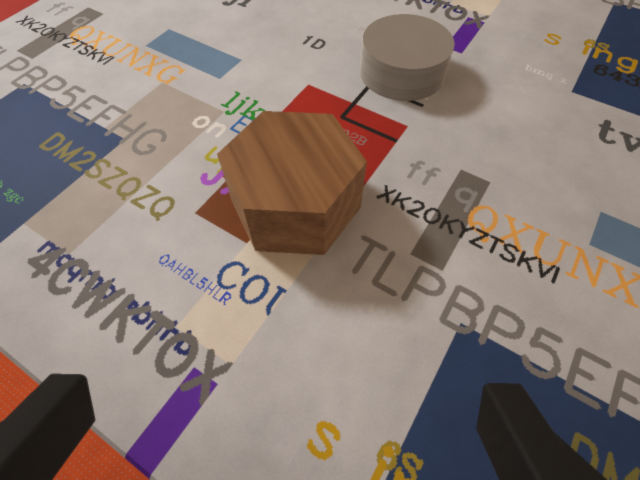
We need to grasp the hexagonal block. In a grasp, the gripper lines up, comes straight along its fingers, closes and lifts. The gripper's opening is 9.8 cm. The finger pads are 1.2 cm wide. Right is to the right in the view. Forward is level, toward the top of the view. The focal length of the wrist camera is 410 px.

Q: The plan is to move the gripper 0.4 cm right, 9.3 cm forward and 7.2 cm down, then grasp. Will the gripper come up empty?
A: Yes
